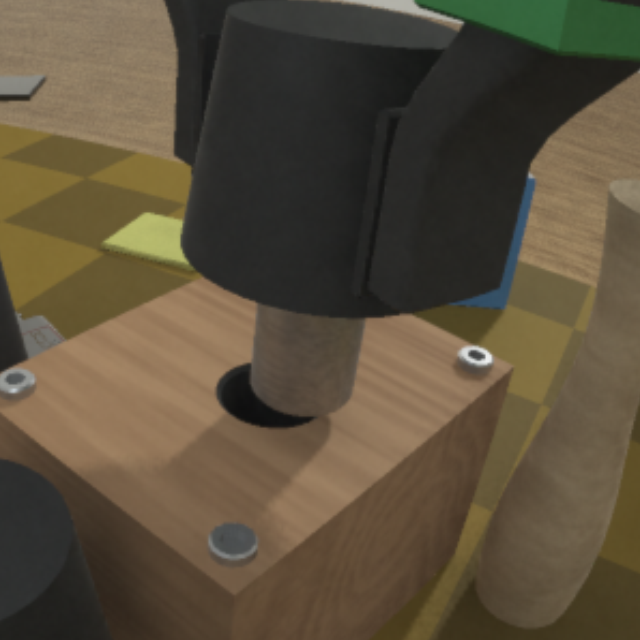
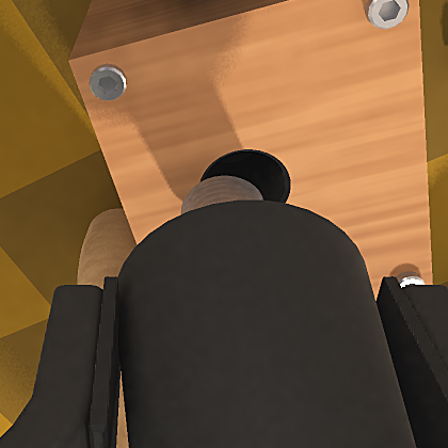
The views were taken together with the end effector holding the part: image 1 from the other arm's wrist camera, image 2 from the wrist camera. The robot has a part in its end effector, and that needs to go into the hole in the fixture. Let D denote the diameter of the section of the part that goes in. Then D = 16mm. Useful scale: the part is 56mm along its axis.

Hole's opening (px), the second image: (244, 189)
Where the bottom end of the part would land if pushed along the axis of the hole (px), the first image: (298, 405)
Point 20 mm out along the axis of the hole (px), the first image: (282, 283)
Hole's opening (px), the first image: (272, 393)

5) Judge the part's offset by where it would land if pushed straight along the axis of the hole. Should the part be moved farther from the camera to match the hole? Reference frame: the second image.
No

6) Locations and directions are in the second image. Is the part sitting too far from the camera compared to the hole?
Yes

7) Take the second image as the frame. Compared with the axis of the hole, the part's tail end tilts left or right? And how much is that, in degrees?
0°

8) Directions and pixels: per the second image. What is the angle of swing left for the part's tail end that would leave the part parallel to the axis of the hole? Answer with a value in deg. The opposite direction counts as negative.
0
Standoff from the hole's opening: 3.6 mm
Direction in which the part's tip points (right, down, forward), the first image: [-0.06, 0.76, 0.64]
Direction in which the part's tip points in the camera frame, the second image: [0.00, -0.49, 0.87]
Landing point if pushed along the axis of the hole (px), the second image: (220, 197)
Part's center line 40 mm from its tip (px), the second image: (257, 396)
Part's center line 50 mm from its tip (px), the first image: (343, 66)
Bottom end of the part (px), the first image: (301, 386)
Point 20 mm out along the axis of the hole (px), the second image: (262, 256)

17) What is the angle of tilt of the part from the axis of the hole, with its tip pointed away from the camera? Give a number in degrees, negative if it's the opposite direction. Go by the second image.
-1
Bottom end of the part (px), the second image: (222, 208)
